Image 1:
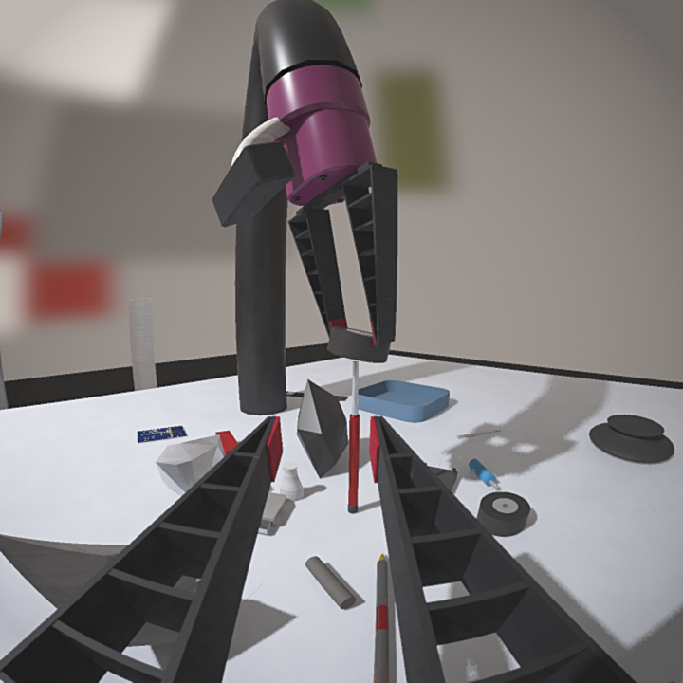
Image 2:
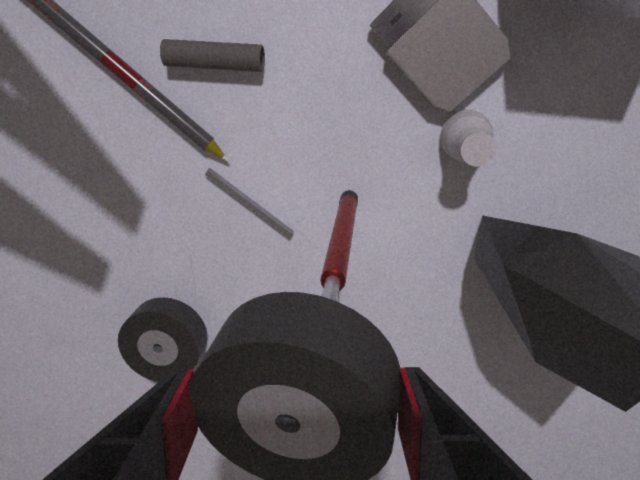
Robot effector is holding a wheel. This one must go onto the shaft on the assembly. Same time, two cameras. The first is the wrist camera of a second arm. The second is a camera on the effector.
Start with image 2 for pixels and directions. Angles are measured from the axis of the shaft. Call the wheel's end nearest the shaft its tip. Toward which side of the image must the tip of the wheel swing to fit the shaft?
Left

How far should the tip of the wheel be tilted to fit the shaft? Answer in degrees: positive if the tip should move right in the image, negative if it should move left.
-5°

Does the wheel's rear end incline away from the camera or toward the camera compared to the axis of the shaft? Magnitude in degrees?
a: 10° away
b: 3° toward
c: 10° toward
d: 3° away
a

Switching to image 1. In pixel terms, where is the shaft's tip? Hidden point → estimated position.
x=355, y=361

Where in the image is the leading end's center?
x=356, y=355

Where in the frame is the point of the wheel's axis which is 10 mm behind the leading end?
x=360, y=340

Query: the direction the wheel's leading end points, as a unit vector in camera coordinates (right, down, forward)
[-0.20, 0.97, 0.12]

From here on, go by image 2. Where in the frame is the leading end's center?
x=307, y=365

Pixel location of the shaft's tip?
x=318, y=355

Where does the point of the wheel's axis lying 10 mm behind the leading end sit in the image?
x=295, y=401

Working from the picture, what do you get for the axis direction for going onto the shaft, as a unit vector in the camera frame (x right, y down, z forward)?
[0.10, -0.37, 0.92]

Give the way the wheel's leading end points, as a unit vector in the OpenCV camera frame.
[0.22, -0.51, 0.83]

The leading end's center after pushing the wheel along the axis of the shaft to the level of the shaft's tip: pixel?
x=310, y=354

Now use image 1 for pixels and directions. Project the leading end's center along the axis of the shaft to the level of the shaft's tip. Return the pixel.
x=356, y=362

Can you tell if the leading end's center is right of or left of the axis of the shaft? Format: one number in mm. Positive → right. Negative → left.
+0.9
